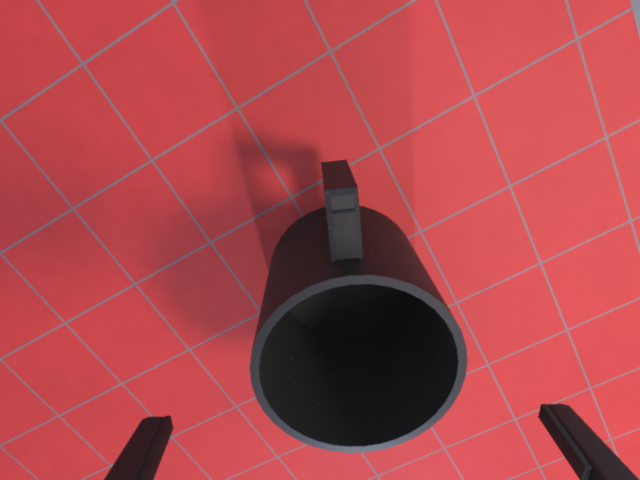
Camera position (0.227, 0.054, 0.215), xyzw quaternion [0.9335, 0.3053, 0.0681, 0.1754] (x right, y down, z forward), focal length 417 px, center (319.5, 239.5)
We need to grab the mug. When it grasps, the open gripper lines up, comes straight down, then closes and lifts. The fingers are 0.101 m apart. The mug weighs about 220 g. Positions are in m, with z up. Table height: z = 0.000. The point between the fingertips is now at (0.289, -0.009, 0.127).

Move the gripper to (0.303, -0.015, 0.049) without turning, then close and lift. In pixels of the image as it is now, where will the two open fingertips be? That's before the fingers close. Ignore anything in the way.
(246, 311) and (465, 305)

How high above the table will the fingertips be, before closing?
0.049 m

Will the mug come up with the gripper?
Yes.

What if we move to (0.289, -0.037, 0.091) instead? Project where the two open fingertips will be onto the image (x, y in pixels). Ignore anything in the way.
(164, 395) and (435, 386)

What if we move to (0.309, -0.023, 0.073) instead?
(239, 362) and (482, 355)
